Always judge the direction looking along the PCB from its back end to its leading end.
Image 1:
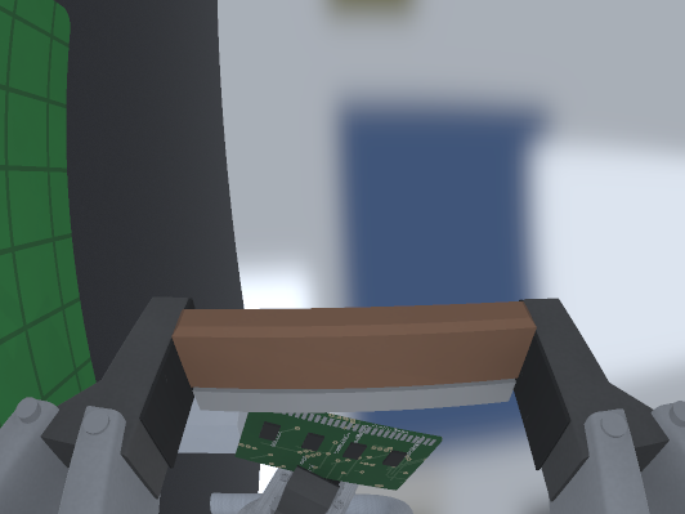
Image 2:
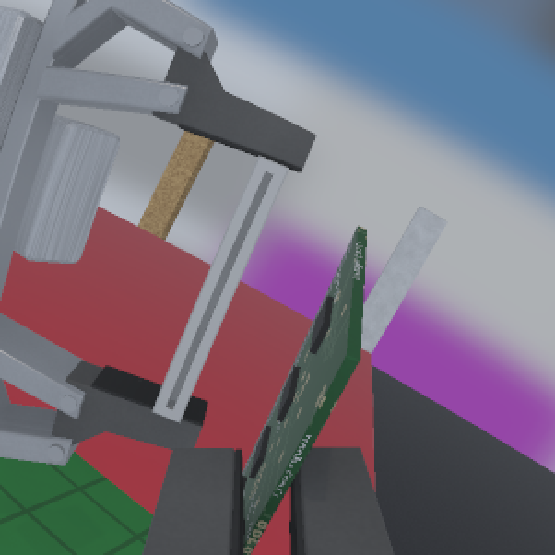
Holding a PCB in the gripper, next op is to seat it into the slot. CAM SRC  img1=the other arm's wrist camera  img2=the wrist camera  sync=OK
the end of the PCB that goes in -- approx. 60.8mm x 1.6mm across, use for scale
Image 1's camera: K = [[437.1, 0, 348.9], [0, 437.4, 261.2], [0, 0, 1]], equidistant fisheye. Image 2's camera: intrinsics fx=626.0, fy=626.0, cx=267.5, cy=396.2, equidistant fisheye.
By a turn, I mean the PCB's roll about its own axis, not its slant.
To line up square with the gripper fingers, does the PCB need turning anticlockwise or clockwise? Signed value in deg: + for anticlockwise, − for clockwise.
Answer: +19.4
